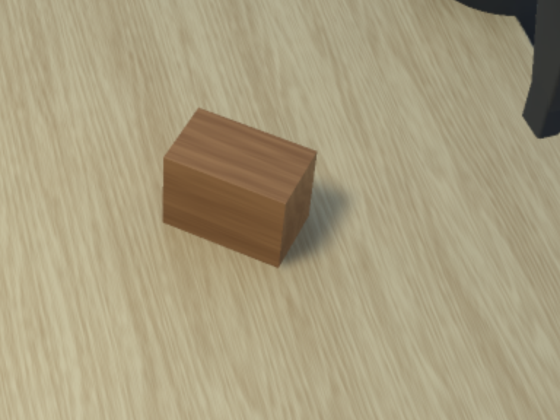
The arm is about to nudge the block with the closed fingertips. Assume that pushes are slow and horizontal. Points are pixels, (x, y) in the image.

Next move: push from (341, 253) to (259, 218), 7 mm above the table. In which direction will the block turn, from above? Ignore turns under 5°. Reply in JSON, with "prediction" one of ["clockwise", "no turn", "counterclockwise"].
{"prediction": "no turn"}
